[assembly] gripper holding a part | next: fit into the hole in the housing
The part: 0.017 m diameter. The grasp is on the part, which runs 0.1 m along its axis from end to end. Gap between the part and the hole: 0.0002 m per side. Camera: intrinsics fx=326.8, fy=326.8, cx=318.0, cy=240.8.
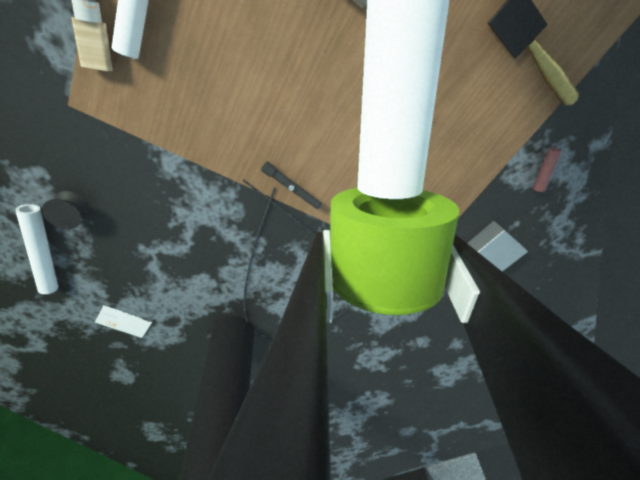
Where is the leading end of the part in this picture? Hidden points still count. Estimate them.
(389, 188)

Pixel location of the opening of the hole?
(392, 203)

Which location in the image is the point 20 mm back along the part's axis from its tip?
(397, 108)

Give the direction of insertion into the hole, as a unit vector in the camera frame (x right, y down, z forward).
[0.00, 0.90, 0.44]

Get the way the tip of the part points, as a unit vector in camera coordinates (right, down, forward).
[0.00, 0.90, 0.44]

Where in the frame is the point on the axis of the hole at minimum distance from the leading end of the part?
(393, 195)

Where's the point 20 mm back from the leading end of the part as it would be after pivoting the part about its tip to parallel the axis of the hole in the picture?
(397, 108)

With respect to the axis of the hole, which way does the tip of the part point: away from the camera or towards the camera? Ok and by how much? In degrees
0°

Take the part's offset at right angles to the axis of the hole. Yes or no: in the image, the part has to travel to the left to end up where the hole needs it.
No

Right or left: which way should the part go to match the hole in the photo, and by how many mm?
Right, 1 mm

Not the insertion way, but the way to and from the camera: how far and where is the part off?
6 mm too far from the camera

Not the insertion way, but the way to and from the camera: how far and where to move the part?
6 mm closer to the camera
